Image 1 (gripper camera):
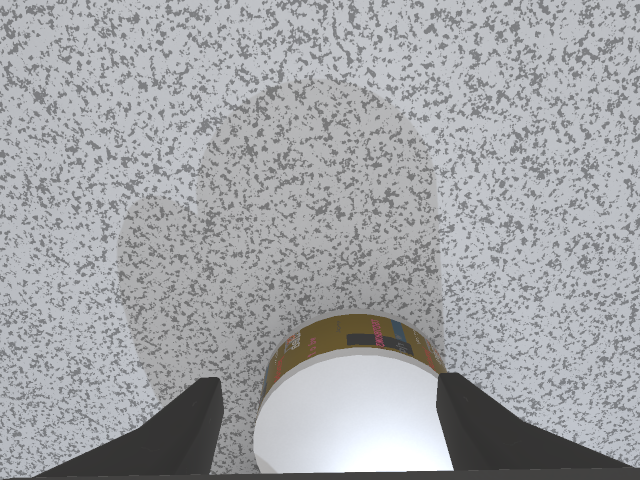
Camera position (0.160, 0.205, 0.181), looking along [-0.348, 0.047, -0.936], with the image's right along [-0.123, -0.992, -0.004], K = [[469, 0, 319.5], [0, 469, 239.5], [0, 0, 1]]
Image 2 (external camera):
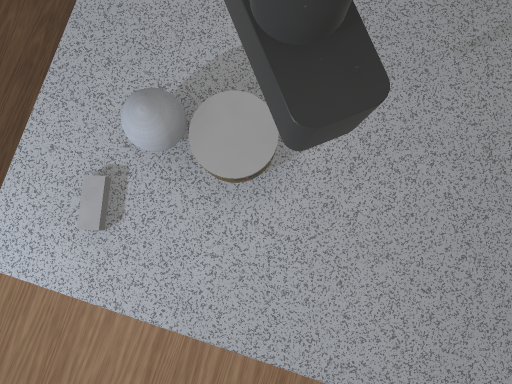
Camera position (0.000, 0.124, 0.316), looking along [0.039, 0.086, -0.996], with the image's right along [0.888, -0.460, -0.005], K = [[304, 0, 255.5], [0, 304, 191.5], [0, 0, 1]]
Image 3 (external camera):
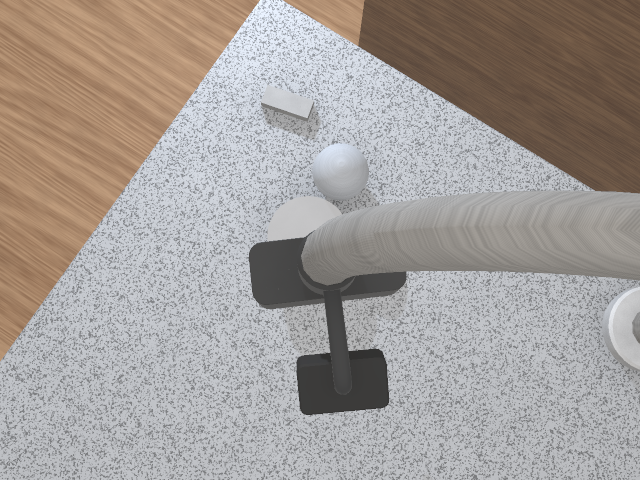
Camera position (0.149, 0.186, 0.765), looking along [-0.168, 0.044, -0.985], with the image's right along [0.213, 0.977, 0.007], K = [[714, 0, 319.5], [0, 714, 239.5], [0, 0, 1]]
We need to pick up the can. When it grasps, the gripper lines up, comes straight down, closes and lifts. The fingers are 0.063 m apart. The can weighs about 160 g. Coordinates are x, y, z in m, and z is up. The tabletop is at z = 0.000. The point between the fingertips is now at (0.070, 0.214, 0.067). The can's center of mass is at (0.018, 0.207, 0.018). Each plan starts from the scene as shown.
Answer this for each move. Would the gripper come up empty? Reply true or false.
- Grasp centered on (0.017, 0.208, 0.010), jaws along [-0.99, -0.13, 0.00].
true
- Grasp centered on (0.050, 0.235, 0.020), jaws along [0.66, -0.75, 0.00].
true
